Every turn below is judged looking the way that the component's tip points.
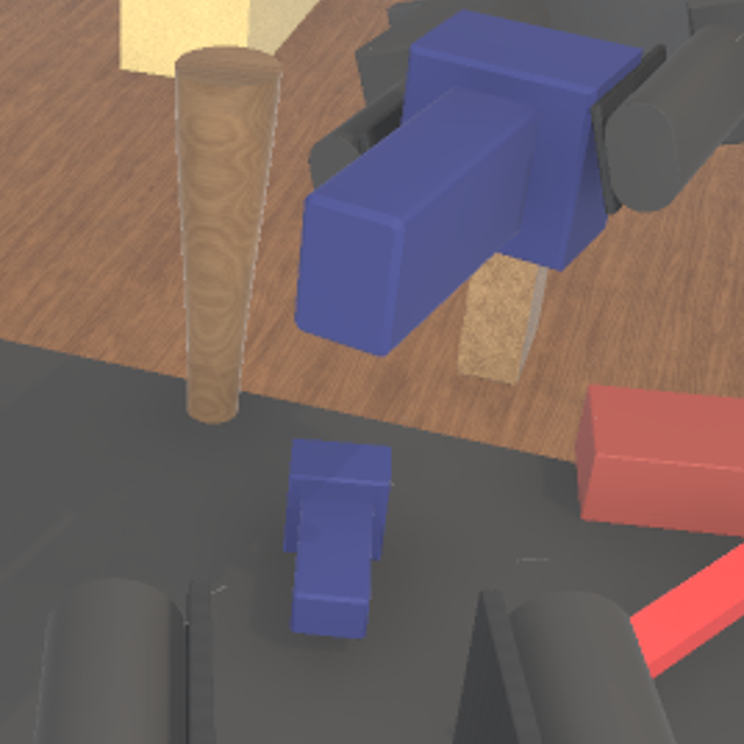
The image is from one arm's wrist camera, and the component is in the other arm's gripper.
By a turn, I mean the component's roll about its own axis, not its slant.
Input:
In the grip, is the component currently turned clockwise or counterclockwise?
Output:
counterclockwise

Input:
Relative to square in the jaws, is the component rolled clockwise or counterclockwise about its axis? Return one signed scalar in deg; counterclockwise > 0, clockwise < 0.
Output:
+19.5
